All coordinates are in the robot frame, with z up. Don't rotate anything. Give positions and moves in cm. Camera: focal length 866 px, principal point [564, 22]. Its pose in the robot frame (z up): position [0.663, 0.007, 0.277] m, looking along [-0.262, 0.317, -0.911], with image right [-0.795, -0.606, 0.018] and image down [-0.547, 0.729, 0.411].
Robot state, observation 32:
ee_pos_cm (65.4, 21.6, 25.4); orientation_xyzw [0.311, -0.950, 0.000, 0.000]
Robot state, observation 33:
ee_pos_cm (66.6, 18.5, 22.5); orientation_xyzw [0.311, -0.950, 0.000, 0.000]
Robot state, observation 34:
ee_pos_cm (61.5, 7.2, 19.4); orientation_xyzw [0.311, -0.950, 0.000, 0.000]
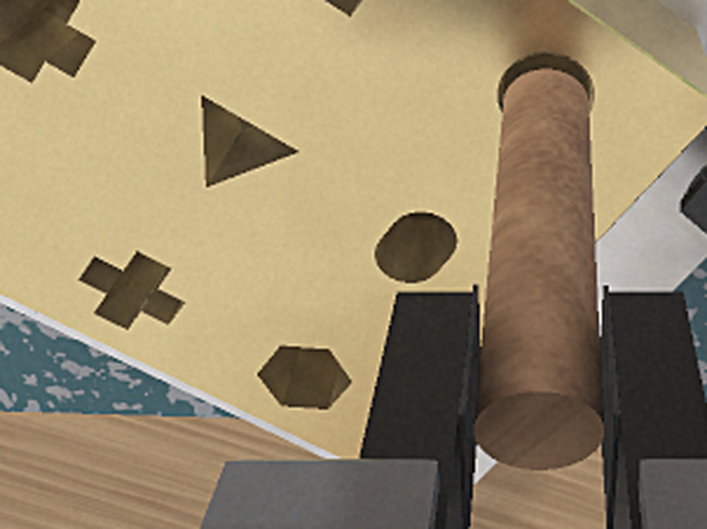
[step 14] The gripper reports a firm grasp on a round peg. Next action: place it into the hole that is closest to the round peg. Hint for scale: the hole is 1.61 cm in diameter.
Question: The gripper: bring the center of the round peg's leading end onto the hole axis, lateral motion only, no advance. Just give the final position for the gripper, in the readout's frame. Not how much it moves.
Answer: (61.5, 7.2, 19.4)
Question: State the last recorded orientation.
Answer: [0.311, -0.950, 0.000, 0.000]
